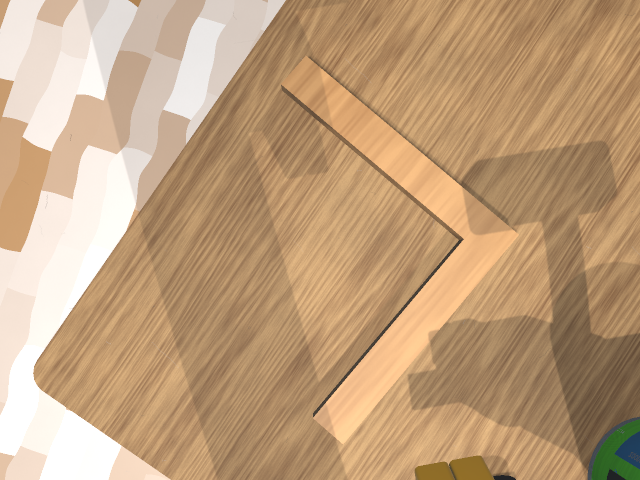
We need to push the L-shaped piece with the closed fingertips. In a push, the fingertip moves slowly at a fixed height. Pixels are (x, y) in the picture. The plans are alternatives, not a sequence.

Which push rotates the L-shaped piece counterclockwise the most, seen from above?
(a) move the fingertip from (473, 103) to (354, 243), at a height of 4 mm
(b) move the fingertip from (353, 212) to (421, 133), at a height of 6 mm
(a)
